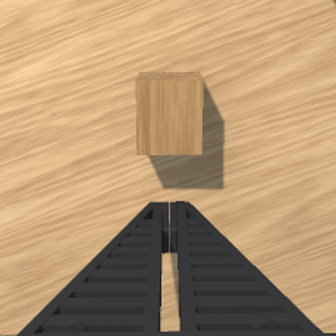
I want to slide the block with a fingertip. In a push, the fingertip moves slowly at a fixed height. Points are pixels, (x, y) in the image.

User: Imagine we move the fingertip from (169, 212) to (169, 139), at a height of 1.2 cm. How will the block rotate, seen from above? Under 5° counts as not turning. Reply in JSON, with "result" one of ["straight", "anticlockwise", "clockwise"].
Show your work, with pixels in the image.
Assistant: In the image, it goes mostly up.
The center of mass is at (169, 111).
The push's line passes through the center of mass.
Pushing up, through the center of mass, slides it with almost no turn.
Answer: {"result": "straight"}
